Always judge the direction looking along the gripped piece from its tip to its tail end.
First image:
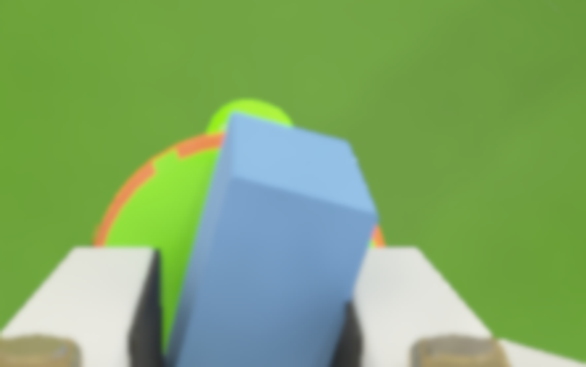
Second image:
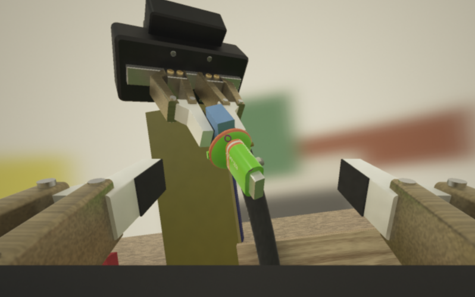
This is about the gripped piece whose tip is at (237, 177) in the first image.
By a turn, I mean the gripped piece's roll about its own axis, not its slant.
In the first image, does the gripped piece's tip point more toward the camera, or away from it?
Away
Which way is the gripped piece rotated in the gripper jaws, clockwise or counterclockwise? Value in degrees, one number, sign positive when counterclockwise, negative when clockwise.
+16
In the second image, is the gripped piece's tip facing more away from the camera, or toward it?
Toward
